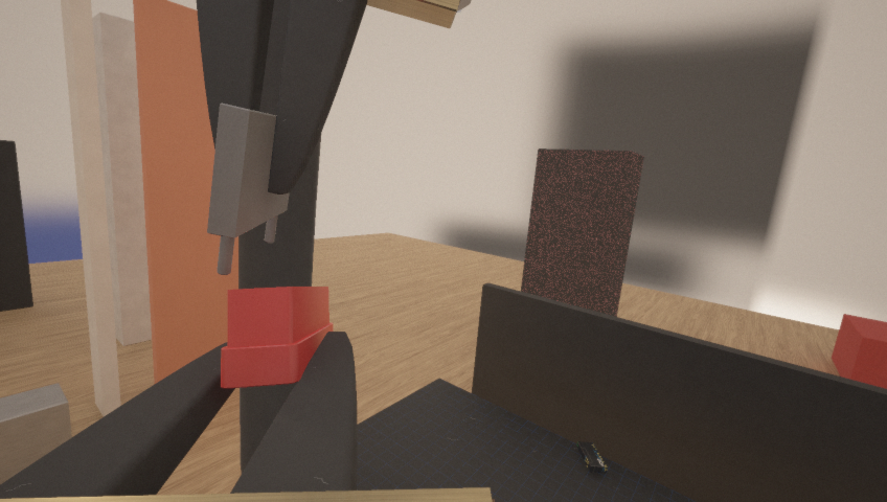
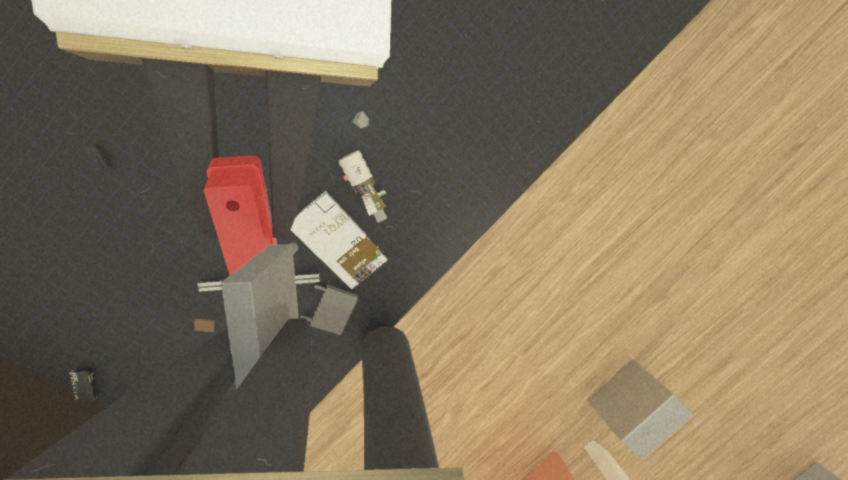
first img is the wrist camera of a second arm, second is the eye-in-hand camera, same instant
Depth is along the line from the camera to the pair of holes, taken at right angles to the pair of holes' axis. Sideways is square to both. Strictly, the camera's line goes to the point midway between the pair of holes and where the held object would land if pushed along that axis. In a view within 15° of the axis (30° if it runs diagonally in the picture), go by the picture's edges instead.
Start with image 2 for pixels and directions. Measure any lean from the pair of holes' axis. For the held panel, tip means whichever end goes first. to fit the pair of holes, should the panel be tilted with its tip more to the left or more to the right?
left
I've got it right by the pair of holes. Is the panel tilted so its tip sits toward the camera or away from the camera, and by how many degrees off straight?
Tip away from the camera, 18°
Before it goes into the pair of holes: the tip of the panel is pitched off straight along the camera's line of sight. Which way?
Away from the lens
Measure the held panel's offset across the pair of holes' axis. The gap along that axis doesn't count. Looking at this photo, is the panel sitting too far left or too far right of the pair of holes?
It's sitting too far right.
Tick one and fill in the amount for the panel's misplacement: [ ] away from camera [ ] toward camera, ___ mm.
Away from camera, 13.4 mm
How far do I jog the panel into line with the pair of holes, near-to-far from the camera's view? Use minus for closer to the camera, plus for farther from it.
-13.4 mm
